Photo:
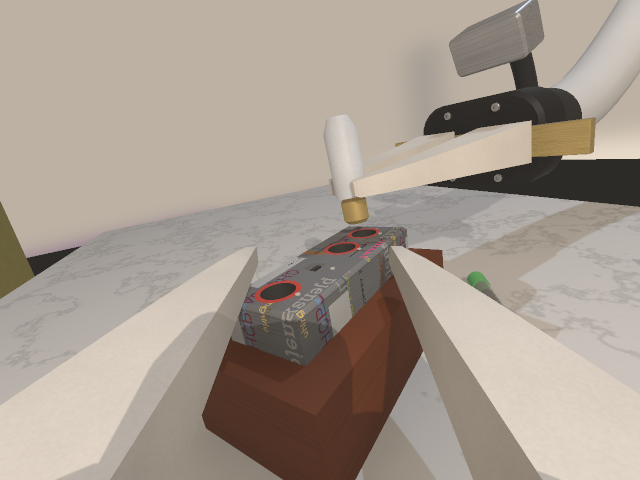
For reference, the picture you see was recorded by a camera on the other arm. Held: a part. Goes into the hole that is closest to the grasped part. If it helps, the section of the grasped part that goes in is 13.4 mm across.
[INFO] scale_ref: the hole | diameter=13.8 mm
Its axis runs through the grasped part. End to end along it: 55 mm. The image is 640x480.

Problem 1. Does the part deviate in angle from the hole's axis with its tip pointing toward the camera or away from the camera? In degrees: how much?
toward, 6°

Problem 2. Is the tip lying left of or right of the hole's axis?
left

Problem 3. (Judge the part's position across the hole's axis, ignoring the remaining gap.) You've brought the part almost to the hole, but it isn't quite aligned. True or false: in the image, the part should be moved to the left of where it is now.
False
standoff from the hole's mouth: 7 mm
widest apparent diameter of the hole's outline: 25 px
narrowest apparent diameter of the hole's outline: 7 px
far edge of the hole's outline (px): x=363, y=229
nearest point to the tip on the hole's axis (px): x=362, y=220
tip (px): x=357, y=222
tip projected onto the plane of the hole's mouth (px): x=359, y=234
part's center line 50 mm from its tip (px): x=338, y=127
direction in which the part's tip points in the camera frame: [0.21, 0.96, 0.18]
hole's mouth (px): x=363, y=233

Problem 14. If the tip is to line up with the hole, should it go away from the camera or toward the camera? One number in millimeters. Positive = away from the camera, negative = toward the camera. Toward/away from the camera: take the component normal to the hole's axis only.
2
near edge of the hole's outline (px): x=364, y=236
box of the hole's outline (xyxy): [351, 229, 376, 237]

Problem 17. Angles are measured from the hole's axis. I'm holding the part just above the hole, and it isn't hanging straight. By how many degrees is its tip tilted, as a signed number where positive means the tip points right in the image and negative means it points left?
4°
